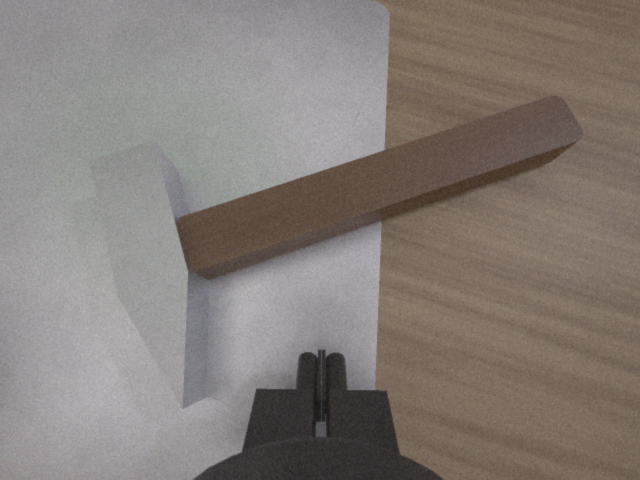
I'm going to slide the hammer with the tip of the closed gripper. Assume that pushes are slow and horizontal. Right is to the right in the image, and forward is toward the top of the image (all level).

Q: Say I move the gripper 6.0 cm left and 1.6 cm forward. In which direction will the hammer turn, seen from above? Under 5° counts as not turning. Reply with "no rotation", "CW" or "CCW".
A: CW
